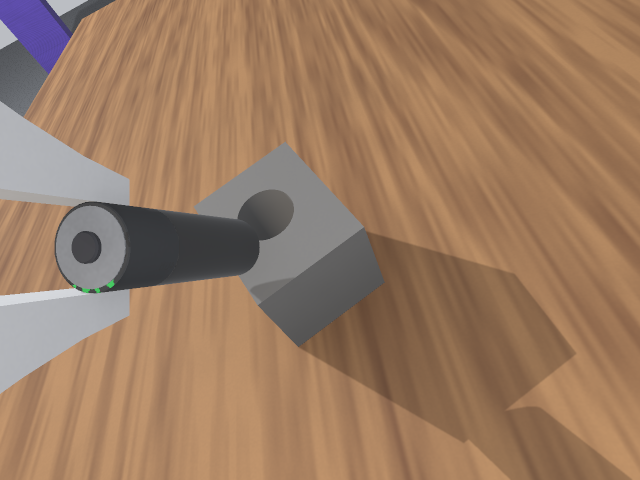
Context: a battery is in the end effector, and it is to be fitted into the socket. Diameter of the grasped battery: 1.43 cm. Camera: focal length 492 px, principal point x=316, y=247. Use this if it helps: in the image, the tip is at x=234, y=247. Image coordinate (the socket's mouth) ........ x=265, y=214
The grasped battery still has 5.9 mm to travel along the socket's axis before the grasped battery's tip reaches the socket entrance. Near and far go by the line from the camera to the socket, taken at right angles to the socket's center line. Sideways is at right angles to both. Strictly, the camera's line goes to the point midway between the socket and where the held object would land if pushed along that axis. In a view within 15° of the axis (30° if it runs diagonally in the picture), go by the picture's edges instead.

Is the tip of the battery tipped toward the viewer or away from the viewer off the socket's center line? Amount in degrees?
away, 23°
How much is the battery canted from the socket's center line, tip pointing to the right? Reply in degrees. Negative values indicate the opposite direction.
18
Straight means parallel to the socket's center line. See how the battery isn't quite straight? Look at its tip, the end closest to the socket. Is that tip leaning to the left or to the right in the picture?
Right
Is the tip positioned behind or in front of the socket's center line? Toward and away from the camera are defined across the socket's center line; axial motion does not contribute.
in front
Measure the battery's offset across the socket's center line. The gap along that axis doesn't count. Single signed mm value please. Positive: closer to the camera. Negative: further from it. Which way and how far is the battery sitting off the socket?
8
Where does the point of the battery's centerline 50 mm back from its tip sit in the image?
x=89, y=247
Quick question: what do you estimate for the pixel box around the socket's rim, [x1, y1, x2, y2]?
[237, 189, 293, 240]
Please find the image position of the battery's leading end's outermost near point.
x=253, y=267
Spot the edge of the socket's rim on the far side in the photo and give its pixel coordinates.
x=251, y=196
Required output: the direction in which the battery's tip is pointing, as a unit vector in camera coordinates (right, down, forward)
[0.28, 0.00, 0.96]
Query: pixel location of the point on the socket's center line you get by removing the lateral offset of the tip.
x=257, y=202
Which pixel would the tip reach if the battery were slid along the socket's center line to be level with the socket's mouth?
x=243, y=258
